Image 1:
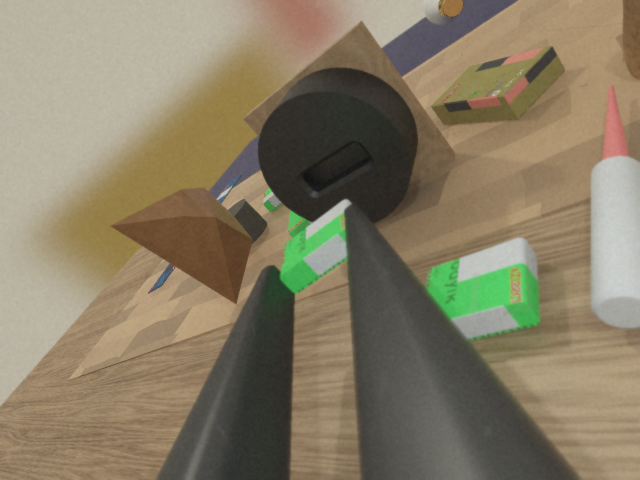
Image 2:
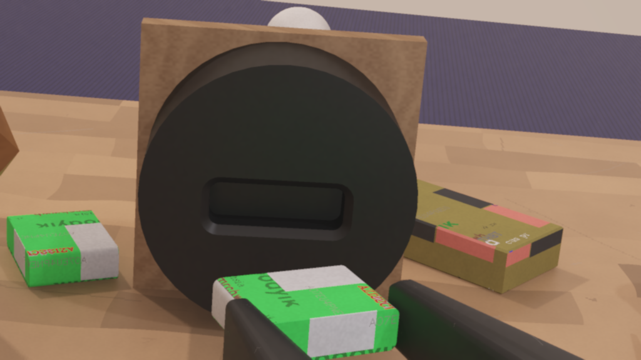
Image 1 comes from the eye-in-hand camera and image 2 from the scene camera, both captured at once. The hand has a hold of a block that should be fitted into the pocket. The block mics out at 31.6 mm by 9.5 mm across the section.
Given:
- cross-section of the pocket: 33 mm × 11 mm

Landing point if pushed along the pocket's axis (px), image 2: [276, 231]

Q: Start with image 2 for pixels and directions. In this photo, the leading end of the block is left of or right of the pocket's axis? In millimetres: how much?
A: Left, 1 mm

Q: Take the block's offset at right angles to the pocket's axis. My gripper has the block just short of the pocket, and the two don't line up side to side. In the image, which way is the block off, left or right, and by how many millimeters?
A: Left, 1 mm
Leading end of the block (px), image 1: [321, 230]
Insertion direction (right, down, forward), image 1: [0.27, -0.64, 0.72]
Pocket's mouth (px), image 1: [334, 171]
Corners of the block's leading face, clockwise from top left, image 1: [282, 245], [346, 197], [362, 215], [298, 261]
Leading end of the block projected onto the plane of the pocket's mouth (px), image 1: [342, 180]
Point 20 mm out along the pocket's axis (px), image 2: [279, 239]

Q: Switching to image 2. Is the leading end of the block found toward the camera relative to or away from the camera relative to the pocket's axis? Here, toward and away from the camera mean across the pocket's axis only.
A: Away

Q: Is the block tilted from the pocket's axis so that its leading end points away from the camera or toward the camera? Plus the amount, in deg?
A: Toward, 2 degrees

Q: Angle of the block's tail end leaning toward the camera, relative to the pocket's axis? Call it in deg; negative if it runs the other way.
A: -2
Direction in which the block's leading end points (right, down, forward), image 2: [-0.42, -0.30, 0.86]
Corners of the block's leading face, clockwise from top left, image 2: [213, 278], [347, 264], [344, 304], [211, 319]

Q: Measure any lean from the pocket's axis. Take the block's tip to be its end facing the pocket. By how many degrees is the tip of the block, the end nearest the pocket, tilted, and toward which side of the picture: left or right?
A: 21° to the left
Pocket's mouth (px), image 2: [277, 209]
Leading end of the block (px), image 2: [280, 291]
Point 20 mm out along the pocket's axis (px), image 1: [322, 197]
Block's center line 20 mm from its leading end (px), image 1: [322, 255]
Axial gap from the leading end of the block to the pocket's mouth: 35 mm

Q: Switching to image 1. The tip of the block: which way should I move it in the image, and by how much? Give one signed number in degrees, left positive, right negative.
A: -10°

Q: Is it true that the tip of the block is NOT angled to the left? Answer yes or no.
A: no
